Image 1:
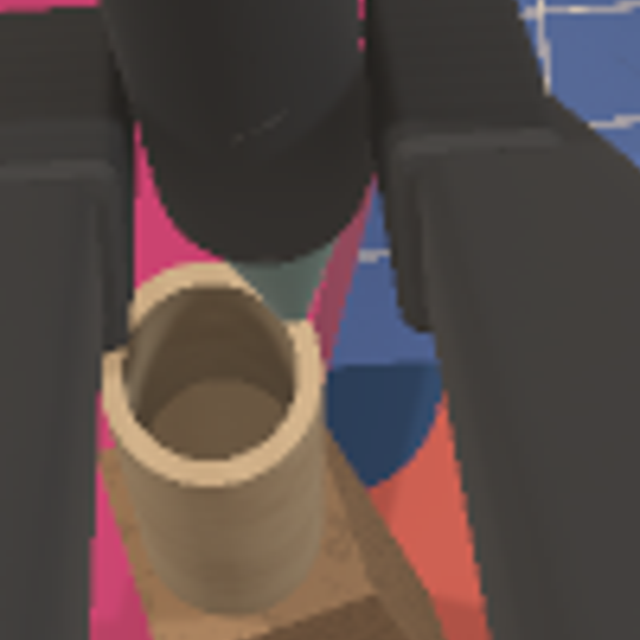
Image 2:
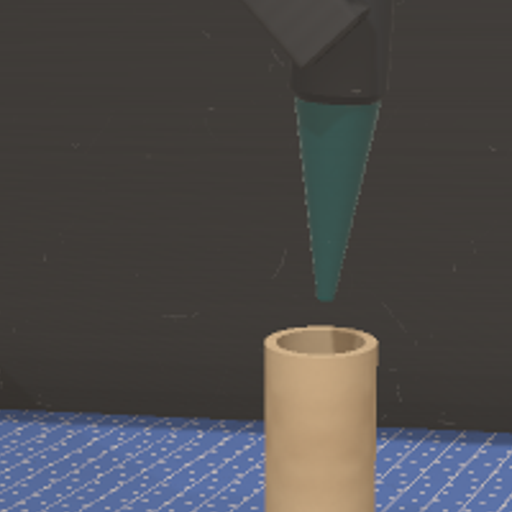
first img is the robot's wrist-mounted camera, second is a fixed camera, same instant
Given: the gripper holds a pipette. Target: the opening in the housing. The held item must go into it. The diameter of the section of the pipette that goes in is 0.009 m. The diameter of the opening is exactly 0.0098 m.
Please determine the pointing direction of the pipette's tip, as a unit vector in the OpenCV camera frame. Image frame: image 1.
[0.10, 0.52, 0.85]

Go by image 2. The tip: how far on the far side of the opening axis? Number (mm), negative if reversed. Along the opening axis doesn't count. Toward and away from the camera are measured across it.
-5

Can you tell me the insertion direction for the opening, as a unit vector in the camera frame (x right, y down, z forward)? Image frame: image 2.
[0.01, 0.95, 0.32]

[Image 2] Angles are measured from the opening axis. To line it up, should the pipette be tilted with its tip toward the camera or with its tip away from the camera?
Tilt it 2° with its tip away from the camera.

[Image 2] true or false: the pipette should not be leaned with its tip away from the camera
false

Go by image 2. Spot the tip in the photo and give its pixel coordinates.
[325, 299]

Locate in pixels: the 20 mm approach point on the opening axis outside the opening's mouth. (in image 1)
[195, 267]

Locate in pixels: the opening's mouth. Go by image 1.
[210, 371]

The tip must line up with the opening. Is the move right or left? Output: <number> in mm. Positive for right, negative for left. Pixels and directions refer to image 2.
0

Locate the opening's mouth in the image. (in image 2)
[320, 341]

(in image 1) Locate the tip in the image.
[292, 308]

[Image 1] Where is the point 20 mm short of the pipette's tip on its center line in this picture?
[266, 175]

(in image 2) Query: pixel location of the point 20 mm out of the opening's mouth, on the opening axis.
[321, 162]

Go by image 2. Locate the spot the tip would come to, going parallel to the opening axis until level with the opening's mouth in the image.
[325, 354]

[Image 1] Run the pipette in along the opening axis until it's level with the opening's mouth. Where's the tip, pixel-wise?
[293, 338]

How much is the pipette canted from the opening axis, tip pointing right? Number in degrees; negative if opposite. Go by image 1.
+3
